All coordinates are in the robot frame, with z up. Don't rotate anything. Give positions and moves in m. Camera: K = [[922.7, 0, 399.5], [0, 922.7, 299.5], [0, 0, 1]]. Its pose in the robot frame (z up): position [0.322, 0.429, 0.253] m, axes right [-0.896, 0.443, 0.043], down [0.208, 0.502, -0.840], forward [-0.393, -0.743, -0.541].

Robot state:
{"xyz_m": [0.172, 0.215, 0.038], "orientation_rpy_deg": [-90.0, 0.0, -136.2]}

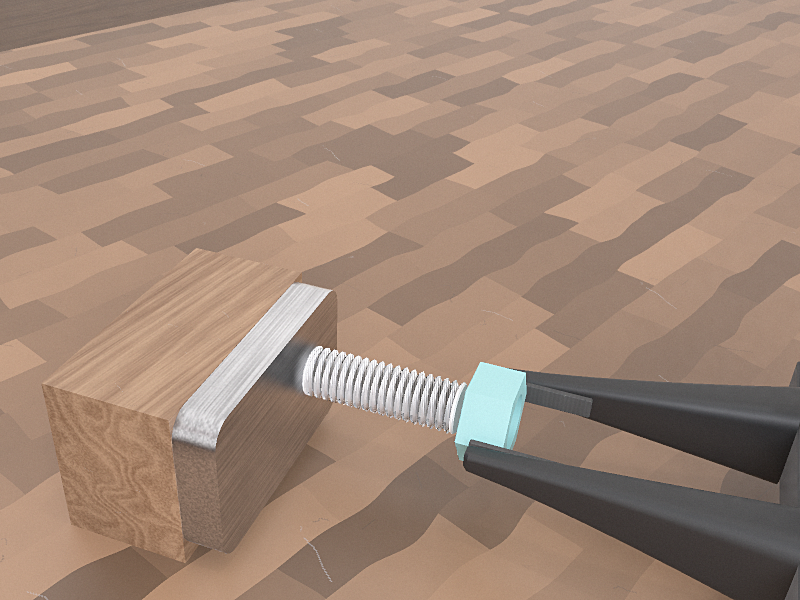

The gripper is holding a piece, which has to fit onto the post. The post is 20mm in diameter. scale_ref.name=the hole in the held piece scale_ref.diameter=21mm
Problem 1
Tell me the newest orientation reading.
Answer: [-90.0, 0.0, -136.2]

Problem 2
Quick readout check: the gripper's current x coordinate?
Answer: 0.172

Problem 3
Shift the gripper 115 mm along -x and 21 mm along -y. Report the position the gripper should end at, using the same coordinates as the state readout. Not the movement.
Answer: [0.057, 0.194, 0.038]
